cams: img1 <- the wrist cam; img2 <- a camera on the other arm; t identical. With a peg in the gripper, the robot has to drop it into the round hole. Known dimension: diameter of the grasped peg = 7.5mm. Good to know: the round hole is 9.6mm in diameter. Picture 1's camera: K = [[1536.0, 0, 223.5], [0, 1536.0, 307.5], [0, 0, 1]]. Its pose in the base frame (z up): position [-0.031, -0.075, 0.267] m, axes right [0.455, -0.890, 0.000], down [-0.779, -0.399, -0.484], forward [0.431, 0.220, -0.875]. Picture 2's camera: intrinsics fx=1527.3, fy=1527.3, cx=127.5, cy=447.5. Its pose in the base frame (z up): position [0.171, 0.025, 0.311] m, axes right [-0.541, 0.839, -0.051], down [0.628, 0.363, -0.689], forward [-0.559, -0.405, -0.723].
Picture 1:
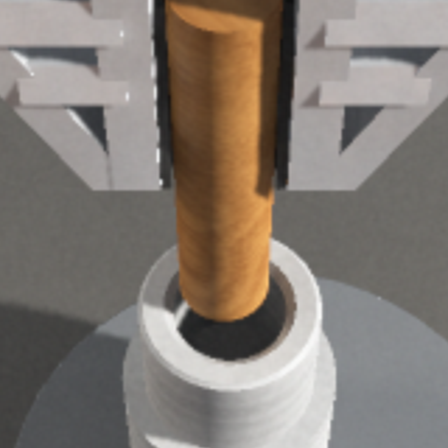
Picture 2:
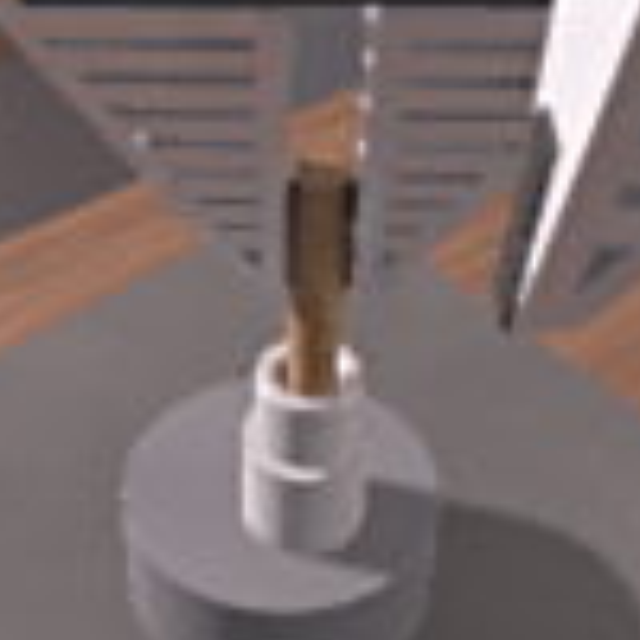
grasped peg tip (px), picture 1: [224, 281]
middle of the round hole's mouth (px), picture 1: [229, 305]
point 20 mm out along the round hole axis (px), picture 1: [230, 170]
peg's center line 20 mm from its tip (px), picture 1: [224, 144]
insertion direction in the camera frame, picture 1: [0.00, 0.48, 0.88]
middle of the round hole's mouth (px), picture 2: [309, 371]
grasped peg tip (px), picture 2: [312, 381]
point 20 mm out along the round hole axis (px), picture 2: [314, 266]
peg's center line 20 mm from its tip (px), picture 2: [317, 275]
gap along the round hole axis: 0.2 mm
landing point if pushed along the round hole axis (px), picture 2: [312, 382]
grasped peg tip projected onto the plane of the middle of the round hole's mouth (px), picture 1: [224, 282]
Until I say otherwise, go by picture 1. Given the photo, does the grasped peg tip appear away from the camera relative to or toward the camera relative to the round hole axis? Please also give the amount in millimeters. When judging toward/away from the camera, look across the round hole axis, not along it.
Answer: 2.2 mm away
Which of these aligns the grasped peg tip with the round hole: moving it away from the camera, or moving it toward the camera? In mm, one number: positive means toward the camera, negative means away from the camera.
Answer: 2.2
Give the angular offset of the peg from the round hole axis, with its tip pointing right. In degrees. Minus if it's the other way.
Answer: 0
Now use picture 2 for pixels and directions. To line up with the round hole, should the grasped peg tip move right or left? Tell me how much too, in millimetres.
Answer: 0.5 mm left
